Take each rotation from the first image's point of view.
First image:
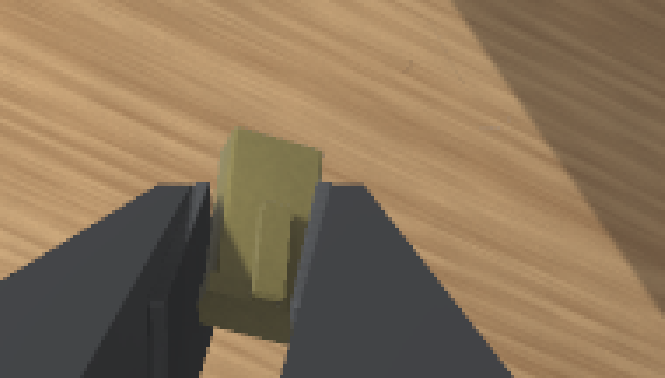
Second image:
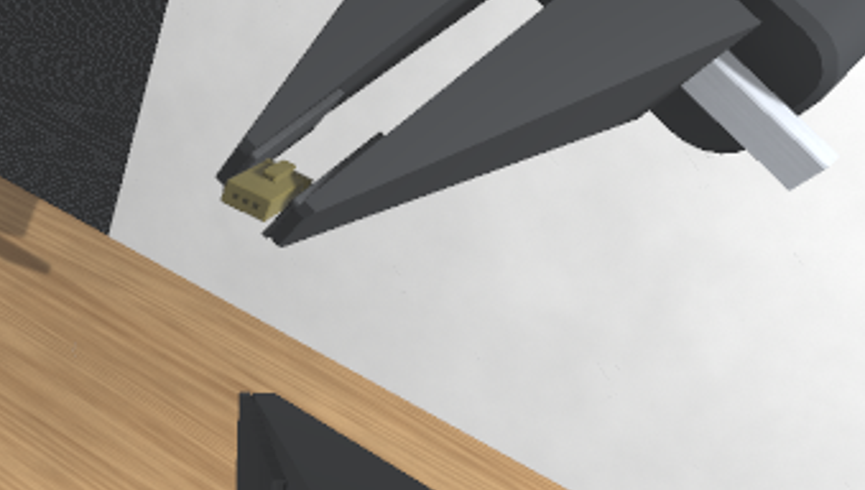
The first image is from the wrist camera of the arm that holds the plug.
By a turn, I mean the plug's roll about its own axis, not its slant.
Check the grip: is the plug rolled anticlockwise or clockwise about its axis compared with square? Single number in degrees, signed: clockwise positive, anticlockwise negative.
24

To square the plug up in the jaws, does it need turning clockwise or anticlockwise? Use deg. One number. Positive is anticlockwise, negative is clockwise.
24
